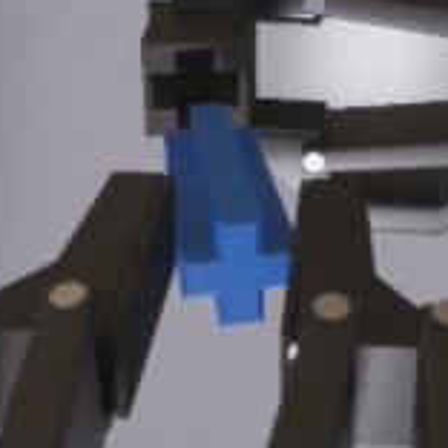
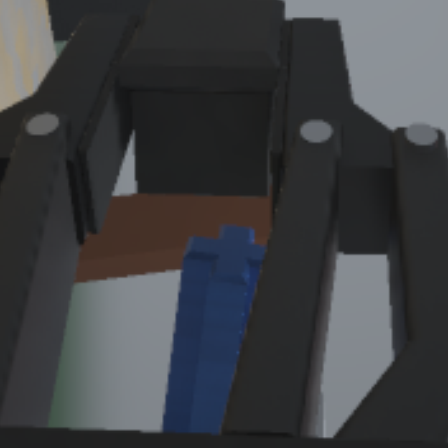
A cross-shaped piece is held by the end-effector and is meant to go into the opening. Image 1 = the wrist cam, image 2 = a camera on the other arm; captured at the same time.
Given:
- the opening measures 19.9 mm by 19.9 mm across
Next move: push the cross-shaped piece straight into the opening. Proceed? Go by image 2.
No. Swing the cross-shaped piece's rear end 8° to the right and 9° away from the viewer, pivoting on its tip. Move the cross-shaped piece 4 mm to the left and 5 mm away from the viewer. Then guide it straight in.
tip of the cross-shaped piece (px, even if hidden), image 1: (208, 143)
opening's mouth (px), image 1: (195, 90)
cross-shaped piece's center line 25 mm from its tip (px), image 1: (220, 192)
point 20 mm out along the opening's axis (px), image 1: (186, 131)
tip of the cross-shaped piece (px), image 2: (233, 248)
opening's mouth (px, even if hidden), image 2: (211, 156)
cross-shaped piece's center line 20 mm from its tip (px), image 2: (221, 347)
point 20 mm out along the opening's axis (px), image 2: (213, 246)
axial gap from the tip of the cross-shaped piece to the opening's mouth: 17 mm
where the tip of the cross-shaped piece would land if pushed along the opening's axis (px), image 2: (232, 170)
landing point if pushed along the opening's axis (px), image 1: (213, 108)
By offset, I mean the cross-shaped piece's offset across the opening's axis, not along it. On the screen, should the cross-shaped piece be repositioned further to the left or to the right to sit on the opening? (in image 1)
It should be repositioned further to the left.
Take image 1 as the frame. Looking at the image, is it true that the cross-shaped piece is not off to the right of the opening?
No
